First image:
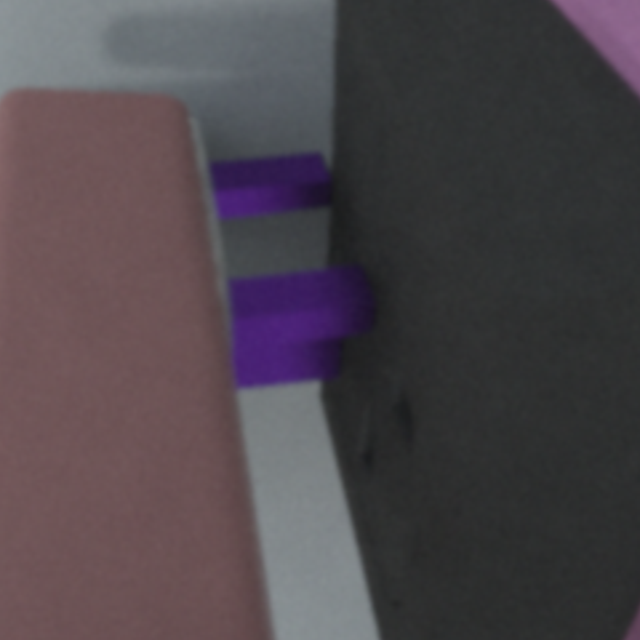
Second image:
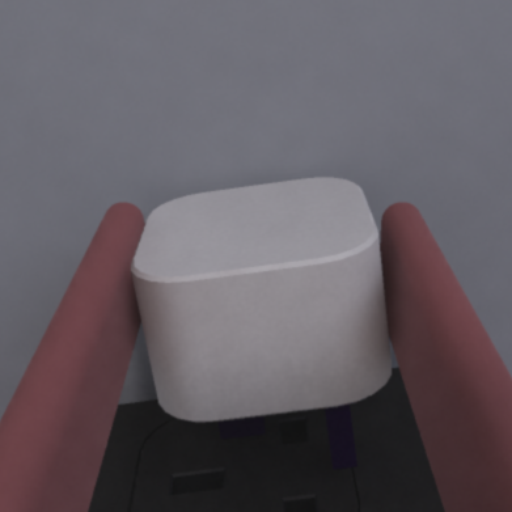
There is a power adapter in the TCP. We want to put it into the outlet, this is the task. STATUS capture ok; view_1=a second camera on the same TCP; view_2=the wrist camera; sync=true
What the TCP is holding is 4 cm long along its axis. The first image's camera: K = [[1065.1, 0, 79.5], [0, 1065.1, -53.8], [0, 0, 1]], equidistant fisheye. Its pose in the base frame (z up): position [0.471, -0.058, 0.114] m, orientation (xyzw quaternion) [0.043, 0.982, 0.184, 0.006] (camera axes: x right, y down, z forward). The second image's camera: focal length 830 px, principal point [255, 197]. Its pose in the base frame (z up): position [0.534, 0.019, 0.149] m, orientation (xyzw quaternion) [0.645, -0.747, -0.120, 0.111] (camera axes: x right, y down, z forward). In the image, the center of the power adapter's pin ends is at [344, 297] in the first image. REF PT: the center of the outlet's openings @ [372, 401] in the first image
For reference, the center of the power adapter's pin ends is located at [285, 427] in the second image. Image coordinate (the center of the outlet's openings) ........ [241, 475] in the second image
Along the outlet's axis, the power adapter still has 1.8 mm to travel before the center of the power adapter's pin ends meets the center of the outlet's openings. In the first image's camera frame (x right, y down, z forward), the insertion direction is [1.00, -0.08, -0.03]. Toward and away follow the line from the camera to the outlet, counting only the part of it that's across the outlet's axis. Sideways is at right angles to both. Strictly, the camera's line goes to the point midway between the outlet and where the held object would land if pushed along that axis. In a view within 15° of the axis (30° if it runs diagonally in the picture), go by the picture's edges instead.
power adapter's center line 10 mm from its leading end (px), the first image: [259, 307]
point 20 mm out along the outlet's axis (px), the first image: [197, 422]
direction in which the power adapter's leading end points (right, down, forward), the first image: [1.00, -0.08, -0.03]
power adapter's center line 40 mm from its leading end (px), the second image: [252, 221]
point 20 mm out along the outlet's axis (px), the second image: [222, 373]
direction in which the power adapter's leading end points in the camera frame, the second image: [0.14, 0.94, 0.32]
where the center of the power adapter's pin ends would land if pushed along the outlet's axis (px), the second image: [286, 435]
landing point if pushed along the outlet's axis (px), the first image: [359, 295]
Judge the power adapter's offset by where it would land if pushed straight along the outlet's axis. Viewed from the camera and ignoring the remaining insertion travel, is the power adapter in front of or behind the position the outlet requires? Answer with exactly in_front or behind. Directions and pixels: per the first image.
behind
